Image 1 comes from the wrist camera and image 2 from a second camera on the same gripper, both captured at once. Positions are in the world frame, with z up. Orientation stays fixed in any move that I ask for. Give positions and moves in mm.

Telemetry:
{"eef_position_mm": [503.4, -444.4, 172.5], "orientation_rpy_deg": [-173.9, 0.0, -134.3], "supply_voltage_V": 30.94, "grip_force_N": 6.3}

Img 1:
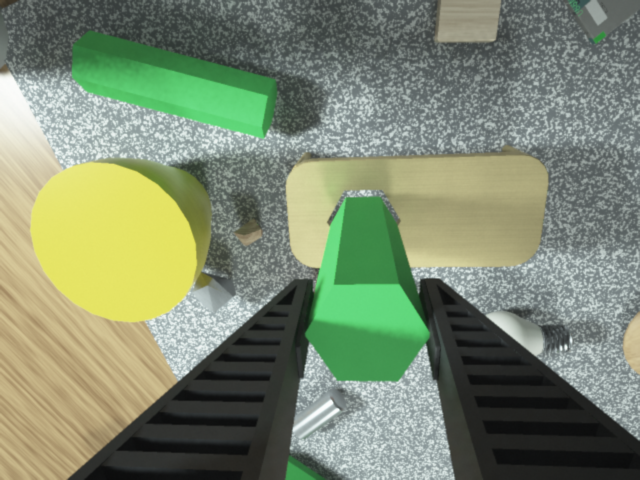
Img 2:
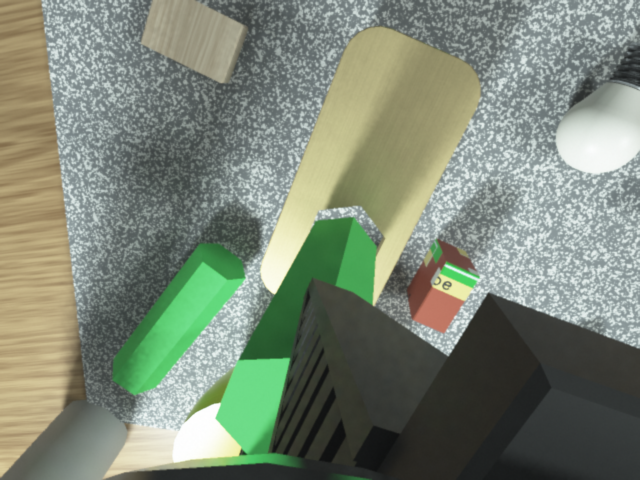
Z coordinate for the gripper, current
172.5
